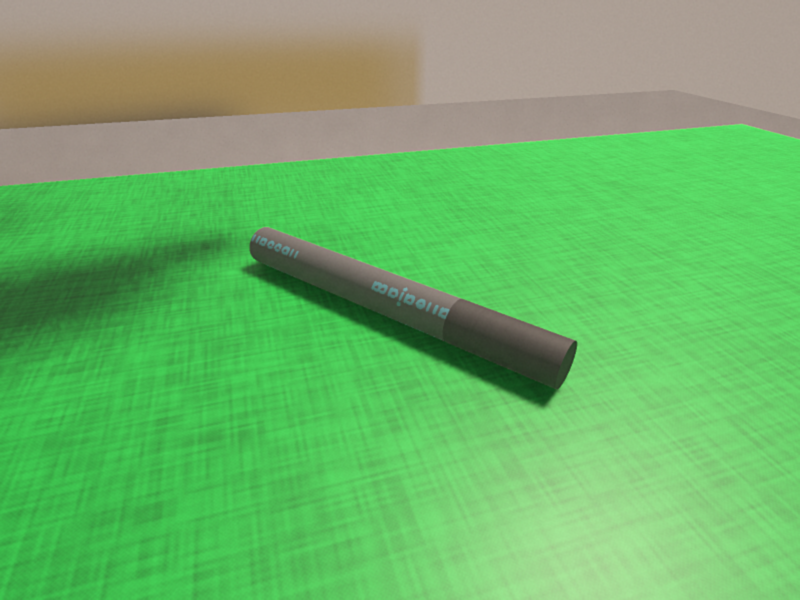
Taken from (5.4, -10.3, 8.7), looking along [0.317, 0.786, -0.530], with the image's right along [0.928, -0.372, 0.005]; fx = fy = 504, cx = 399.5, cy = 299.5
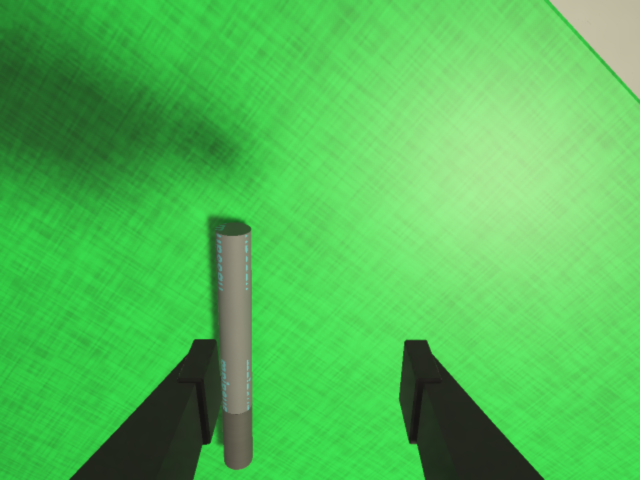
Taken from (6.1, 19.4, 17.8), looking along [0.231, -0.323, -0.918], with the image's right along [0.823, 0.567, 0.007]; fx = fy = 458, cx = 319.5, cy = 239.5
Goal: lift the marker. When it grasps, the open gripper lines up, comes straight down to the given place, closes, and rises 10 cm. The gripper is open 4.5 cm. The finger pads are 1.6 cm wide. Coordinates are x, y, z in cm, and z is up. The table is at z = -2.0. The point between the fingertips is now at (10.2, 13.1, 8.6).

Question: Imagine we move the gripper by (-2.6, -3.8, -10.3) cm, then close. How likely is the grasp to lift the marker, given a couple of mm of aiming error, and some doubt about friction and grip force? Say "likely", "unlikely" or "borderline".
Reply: likely
